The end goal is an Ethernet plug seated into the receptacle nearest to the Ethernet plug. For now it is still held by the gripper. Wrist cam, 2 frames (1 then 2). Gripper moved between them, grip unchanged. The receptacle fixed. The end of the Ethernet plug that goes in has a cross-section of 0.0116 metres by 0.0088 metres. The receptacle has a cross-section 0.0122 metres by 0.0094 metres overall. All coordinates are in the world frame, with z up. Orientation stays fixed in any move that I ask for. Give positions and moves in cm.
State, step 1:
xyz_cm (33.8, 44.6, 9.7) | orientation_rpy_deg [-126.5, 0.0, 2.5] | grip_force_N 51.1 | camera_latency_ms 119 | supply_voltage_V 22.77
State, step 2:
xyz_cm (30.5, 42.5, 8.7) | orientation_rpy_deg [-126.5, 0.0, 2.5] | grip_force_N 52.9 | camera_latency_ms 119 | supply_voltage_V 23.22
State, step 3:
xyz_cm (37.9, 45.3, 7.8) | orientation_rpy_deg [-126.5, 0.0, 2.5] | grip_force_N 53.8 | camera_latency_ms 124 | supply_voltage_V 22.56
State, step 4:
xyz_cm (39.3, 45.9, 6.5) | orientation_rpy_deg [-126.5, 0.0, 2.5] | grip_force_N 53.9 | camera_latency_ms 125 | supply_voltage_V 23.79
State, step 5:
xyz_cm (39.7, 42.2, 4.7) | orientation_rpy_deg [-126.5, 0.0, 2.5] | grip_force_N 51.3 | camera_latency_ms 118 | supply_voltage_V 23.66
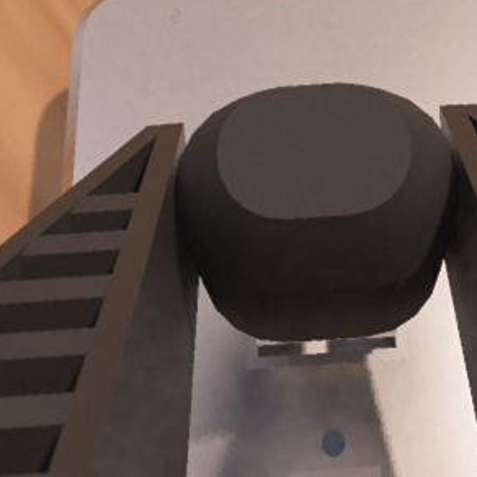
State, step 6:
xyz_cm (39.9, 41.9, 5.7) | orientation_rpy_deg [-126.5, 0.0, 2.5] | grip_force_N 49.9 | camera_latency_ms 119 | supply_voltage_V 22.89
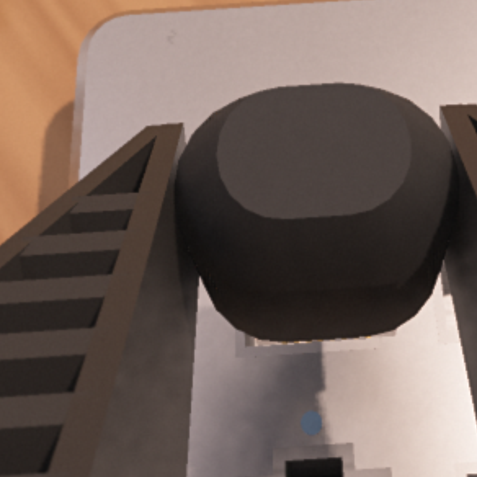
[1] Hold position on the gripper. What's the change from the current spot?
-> (0.0, 0.0, 0.0)
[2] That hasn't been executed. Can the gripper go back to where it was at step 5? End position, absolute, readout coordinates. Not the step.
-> (39.7, 42.2, 4.7)
